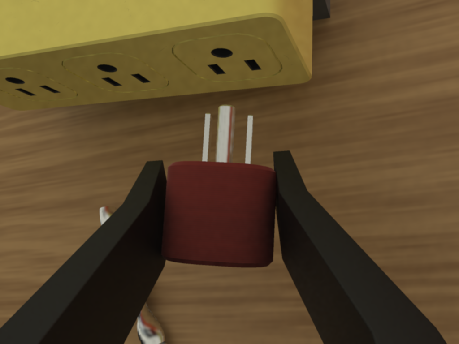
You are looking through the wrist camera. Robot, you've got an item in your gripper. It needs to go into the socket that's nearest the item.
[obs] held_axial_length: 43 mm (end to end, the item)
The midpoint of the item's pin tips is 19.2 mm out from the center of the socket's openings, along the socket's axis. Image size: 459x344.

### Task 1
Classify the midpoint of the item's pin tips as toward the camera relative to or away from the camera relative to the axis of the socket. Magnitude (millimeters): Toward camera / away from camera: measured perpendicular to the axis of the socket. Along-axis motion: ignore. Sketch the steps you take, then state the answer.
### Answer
Tip at [228, 111], socket at [228, 60]
Gap along the axis ≈ 19.2 mm
Pushed straight in, it lands at [231, 50]
Its miss has a component of 10.7 px toward the camera
Scale that way ≈ 1.41 px/mm
Offset = 10.7 / 1.41 = 7.6 mm
So: Toward, 7.6 mm
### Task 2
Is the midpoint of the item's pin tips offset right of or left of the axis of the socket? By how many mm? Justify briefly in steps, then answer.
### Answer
Tip at [228, 111], socket at [228, 60]
Gap along the axis ≈ 19.2 mm
Pushed straight in, it lands at [231, 50]
Its miss has a component of 2.0 px right
Scale that way ≈ 3.24 px/mm
Offset = 2.0 / 3.24 = 0.6 mm
So: Right, 0.6 mm
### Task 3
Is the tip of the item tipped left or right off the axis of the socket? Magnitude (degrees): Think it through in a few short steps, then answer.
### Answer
Tip at [228, 111]
30 mm back along its center line: [222, 214]
If it were straight, that would be at [224, 214]
The difference has a component of 1.7 px left
At about 3.53 px/mm, that's 1.7 / 3.53 = 0.5 mm
Its tail end leans asin(0.5 / 30) = 1° that way, so its tip points right
So: Right, 1 deg
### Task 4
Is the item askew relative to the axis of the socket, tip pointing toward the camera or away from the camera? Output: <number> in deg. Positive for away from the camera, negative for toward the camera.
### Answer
-3
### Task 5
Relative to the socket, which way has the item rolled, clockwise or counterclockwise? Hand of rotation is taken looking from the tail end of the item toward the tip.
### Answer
Clockwise
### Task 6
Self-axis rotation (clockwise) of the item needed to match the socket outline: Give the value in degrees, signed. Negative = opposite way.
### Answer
-17
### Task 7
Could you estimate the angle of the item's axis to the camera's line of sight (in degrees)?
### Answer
76 deg
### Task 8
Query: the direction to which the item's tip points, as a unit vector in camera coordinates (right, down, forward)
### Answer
[0.06, -0.99, 0.11]
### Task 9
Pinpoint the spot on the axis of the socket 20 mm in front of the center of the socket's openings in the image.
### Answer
[226, 121]
